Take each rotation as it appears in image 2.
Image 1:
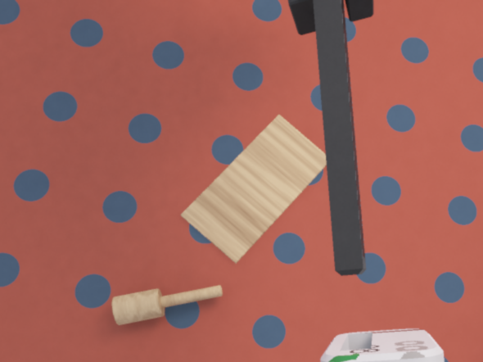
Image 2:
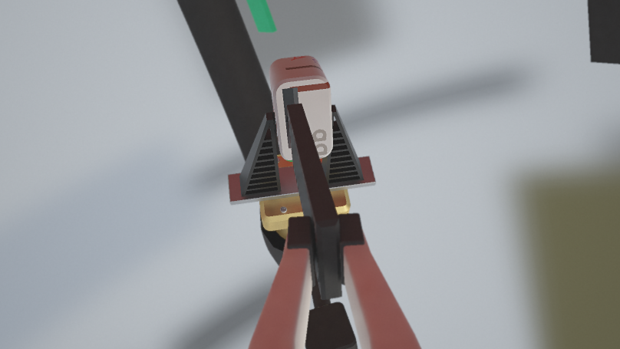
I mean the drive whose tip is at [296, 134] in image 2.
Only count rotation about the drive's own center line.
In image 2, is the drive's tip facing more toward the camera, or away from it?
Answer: Away
